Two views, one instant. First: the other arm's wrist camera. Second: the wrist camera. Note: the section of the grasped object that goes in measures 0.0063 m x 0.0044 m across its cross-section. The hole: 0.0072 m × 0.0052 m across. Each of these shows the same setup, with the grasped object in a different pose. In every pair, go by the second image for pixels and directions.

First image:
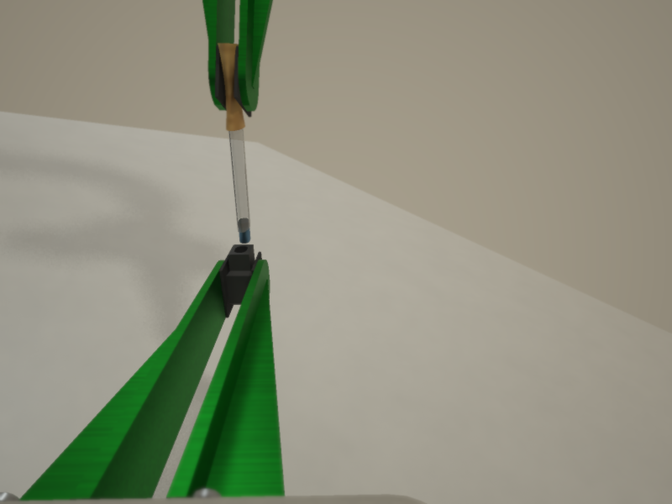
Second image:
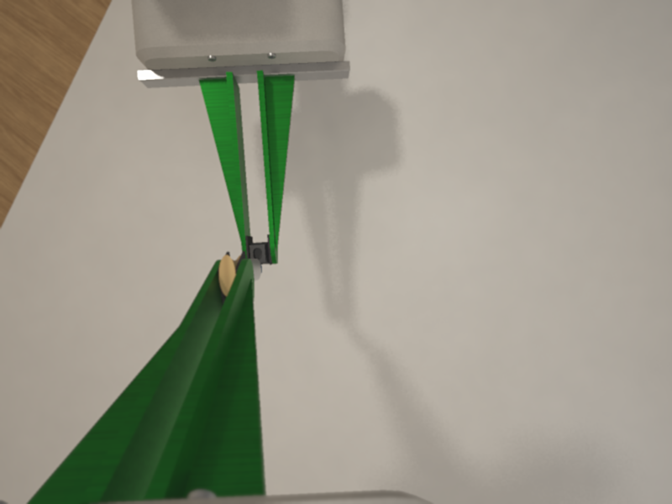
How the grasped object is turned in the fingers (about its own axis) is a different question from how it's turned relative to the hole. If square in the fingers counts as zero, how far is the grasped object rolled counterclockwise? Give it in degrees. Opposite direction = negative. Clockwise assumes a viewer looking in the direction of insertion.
1
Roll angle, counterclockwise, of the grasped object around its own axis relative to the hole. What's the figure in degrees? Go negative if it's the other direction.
-1
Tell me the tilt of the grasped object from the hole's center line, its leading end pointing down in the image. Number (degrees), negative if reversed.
2
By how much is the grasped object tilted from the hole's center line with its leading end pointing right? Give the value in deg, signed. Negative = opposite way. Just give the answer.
2
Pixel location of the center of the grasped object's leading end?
(258, 269)

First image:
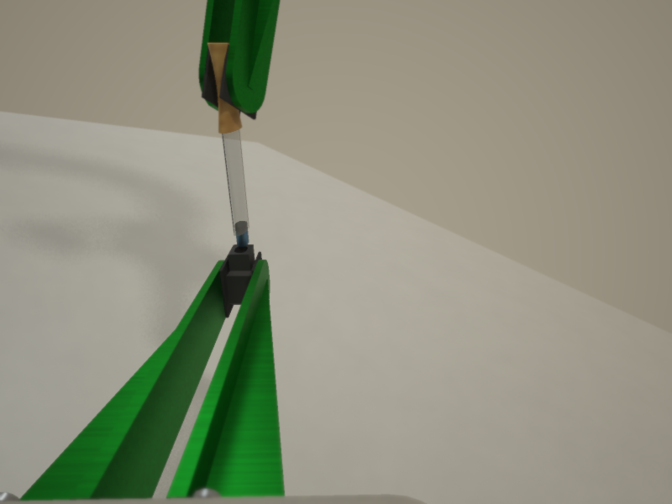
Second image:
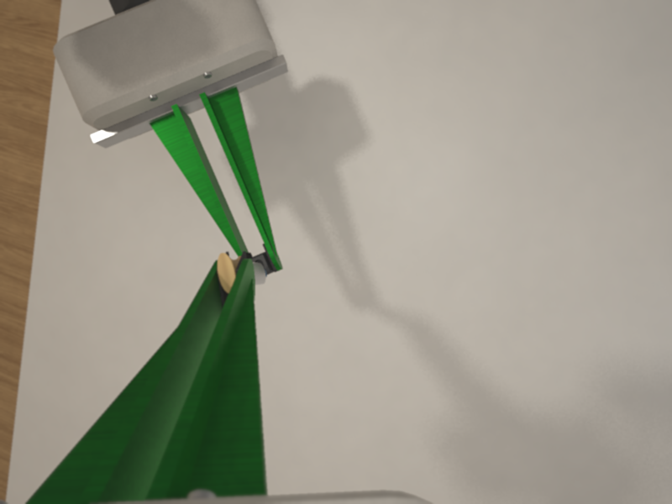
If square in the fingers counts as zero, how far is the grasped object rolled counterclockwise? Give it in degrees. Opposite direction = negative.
11
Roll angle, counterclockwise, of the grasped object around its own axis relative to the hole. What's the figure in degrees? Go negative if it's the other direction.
-11
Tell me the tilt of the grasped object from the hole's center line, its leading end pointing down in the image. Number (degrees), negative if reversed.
3
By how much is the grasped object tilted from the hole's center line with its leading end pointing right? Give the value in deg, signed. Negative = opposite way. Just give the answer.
2
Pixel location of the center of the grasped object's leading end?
(263, 273)

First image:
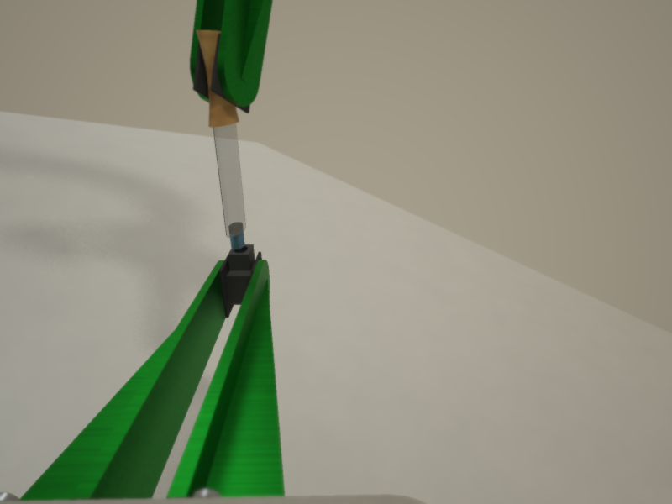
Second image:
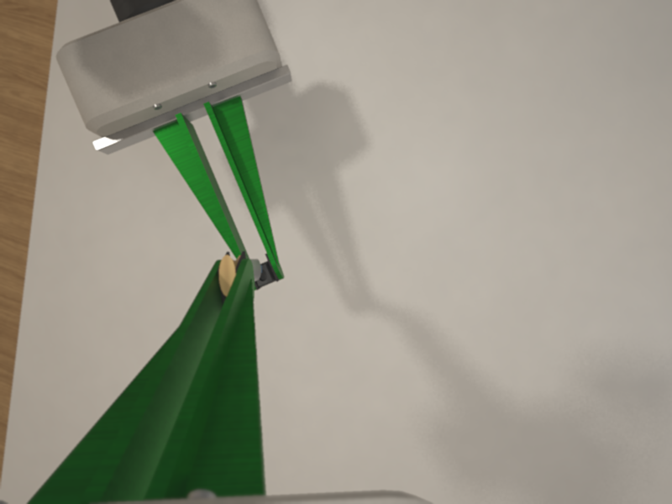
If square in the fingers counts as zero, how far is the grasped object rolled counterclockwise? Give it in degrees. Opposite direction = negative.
0
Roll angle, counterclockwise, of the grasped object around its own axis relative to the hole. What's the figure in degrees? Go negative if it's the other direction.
-21
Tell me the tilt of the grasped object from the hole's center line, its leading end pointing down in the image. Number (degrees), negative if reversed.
1
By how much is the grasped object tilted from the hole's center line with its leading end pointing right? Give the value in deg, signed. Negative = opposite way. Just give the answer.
1
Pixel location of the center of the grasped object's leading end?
(258, 269)

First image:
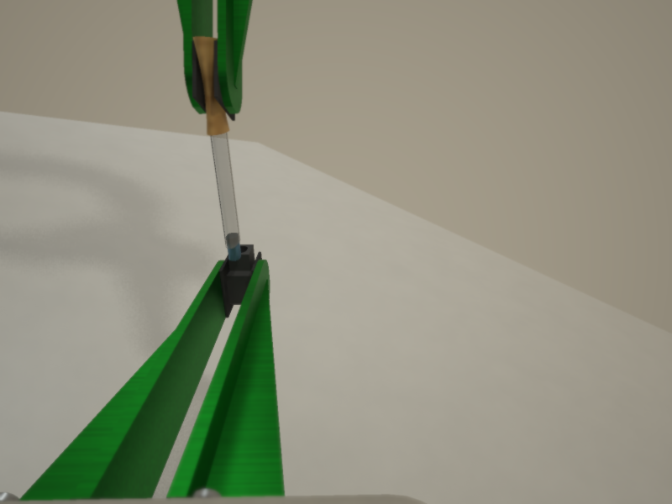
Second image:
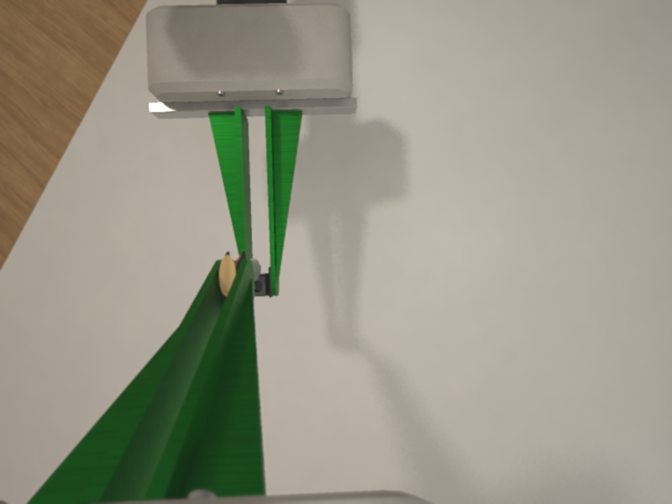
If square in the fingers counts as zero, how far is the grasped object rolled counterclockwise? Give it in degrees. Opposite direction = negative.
-2
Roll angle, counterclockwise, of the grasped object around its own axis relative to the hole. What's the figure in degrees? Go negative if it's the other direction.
-2
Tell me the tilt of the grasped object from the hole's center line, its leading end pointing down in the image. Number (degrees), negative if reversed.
0
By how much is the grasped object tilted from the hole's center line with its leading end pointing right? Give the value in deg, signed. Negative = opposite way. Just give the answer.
-1
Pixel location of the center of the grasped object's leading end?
(257, 269)
